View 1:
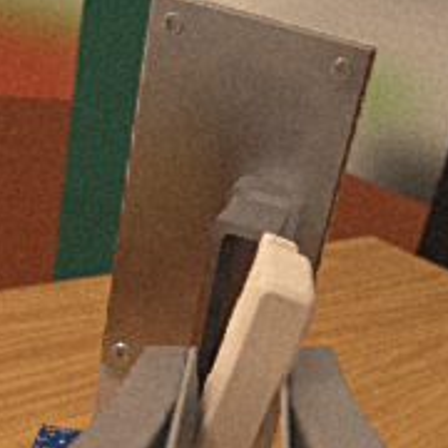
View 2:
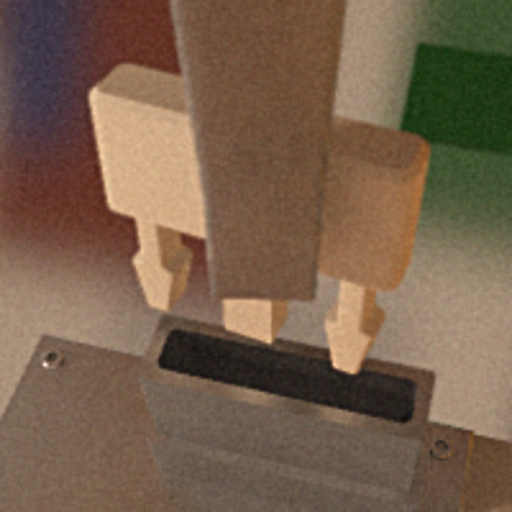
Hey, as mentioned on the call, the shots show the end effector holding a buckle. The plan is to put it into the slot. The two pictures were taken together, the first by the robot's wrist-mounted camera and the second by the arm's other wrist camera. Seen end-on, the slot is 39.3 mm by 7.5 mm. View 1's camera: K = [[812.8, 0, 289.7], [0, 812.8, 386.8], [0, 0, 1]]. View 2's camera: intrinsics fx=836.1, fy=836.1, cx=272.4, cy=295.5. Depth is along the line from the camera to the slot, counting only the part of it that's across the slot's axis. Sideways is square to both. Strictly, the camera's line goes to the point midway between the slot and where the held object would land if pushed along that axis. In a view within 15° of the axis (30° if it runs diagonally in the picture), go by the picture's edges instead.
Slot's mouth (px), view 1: (222, 330)
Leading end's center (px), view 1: (248, 318)
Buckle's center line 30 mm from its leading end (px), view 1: (241, 391)
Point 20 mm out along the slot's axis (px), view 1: (198, 371)
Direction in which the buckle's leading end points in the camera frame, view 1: [-0.01, -0.46, 0.89]
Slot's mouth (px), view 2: (285, 374)
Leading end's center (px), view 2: (256, 324)
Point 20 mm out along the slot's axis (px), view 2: (283, 298)
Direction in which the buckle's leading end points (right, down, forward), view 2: [-0.01, 0.69, 0.72]
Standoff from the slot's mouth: 4.4 mm
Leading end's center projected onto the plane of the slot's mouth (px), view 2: (257, 339)
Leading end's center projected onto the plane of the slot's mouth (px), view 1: (252, 310)

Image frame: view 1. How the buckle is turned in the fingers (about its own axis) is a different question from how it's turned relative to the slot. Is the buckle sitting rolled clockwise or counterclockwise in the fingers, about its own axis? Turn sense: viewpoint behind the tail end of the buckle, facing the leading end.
Clockwise

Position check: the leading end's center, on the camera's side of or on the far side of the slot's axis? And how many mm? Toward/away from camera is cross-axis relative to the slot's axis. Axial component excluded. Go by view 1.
Camera's side, 6.8 mm

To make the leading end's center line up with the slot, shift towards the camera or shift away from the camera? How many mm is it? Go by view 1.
Away, 6.8 mm

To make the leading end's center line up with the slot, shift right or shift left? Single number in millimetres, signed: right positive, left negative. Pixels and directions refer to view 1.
-3.2

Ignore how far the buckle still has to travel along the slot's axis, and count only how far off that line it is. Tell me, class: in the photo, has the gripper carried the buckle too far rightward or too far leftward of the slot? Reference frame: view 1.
It has carried it too far rightward.

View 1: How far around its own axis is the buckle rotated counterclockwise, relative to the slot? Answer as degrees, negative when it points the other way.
-8

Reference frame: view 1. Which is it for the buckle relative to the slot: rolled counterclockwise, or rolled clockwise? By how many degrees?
Clockwise, 8 degrees

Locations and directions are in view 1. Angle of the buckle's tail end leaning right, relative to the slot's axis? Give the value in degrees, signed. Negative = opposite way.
8
